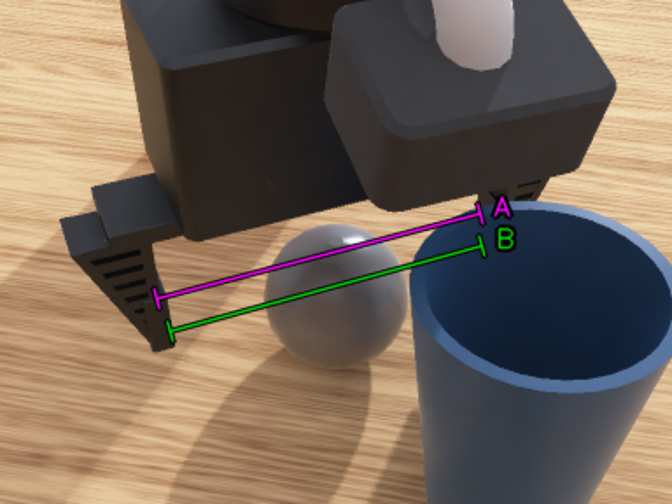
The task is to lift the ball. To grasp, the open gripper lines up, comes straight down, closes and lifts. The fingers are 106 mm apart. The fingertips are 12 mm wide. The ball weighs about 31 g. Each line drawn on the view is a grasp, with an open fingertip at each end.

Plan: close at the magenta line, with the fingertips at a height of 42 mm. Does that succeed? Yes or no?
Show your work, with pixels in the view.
Open fingertips: (156, 298) and (480, 213)
Way in: clear.
The fingers overlap it by 4 mm from their tips.
They meet a corner or a slope.
That's too steep for friction to hold.
Answer: No
